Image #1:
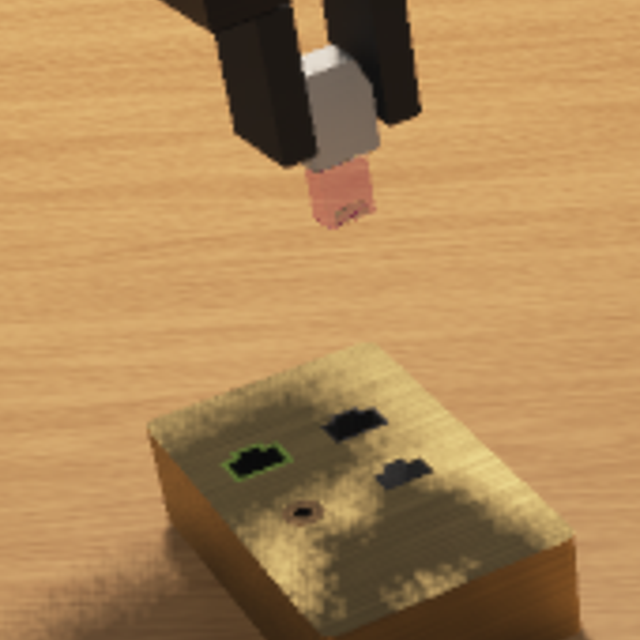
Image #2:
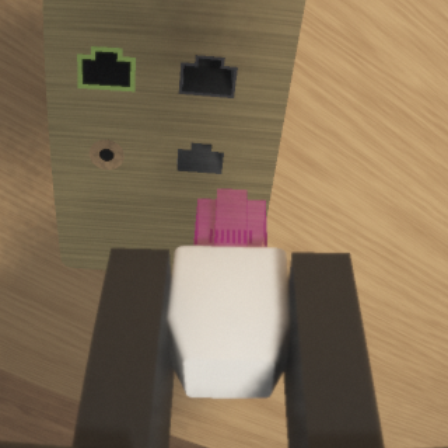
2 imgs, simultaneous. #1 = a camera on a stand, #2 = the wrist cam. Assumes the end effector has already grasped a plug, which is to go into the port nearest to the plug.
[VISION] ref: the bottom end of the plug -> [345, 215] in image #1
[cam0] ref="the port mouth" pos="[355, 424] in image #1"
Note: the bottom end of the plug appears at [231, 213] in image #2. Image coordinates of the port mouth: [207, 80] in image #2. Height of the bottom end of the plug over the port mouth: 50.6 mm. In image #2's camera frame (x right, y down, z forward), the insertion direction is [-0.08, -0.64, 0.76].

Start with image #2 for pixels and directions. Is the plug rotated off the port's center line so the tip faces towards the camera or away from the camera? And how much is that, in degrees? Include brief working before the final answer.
Tip at [231, 213]
30 mm back along its center line: [229, 350]
If it were straight, that would be at [233, 350]
The difference has a component of 0.1 px towards the camera
At about 4.4 px/mm, that's 0.1 / 4.4 = 0.0 mm
Its tail end leans asin(0.0 / 30) = 0° that way
Answer: 0 deg
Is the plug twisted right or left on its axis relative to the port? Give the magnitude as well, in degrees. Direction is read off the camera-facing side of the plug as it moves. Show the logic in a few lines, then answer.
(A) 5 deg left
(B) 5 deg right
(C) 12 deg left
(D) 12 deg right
Across its tip, its midline runs from [198, 212] to [264, 214]
Matched to the port, that would run from [198, 210] to [264, 216]
So it's rolled about 5° left
Answer: A
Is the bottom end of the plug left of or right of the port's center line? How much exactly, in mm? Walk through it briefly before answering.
Tip at [231, 213], port at [207, 80]
Gap along the axis ≈ 50.6 mm
Pushed straight in, it lands at [230, 79]
Its miss has a component of 23.0 px right
Scale that way ≈ 4.16 px/mm
Offset = 23.0 / 4.16 = 5.5 mm
Answer: Right, 5.5 mm
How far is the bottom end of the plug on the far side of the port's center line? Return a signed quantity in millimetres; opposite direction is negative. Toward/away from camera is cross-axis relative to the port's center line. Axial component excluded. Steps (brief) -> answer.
Image #2: tip at [231, 213], port at [207, 80]
Image #1: tip at [345, 215], port at [355, 424]
Let g be the gap along the axis, d the offset away from image #2's camera, and s the offset to the right in image #2
s ≈ 5.5 mm
In image #2 it looks 22.6 mm out along the axis: 0.46 g + 0.89 d - 0.04 s = 22.6
In image #1 it looks 44.0 mm out along the axis: 0.84 g - 0.49 d + 0.24 s = 44.0
Solving: g = 50.5 mm, d = -0.5 mm
Answer: -0.5
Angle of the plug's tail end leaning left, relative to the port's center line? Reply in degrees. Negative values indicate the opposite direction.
1
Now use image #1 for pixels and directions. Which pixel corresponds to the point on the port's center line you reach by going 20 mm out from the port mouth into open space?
[343, 349]
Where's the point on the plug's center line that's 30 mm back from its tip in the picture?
[322, 83]
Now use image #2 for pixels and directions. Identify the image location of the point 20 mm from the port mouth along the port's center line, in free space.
[204, 123]
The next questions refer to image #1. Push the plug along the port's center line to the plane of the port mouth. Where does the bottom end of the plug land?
[374, 415]
